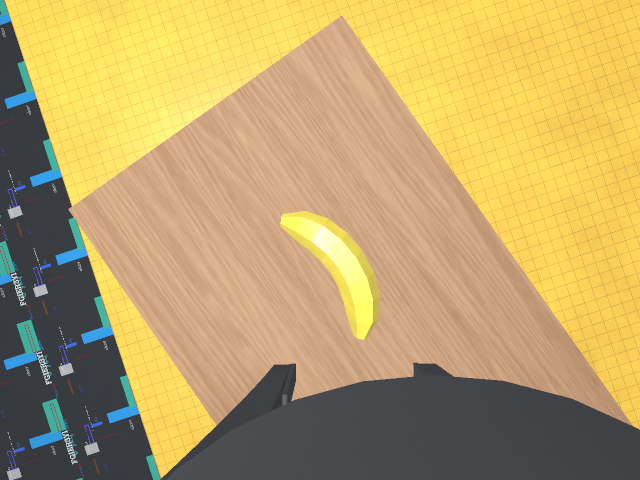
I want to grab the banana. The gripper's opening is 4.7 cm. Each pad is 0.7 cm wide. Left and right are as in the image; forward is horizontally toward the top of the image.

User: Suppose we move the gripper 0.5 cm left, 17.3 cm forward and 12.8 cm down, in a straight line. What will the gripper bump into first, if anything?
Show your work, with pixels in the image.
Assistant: Path of the gripper's tip: (354, 371) to (335, 79)
Height above the table: 14.0 cm to 1.2 cm
Nothing is in the way.
Answer: Nothing

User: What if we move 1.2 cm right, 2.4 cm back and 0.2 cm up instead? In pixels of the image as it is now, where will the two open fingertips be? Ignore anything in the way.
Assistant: (326, 433) and (445, 433)

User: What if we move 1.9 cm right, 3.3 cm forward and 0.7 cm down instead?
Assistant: (343, 287) and (455, 286)
